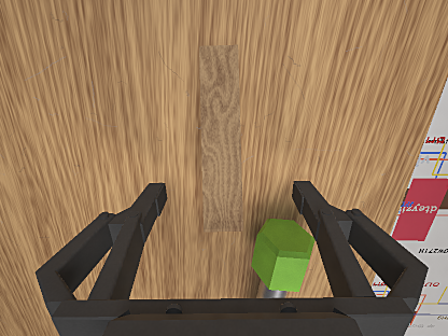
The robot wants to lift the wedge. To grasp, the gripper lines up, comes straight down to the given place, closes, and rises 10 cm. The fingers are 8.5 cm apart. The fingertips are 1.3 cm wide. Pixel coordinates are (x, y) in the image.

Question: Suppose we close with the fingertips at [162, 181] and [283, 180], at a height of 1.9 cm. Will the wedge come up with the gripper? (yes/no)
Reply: yes
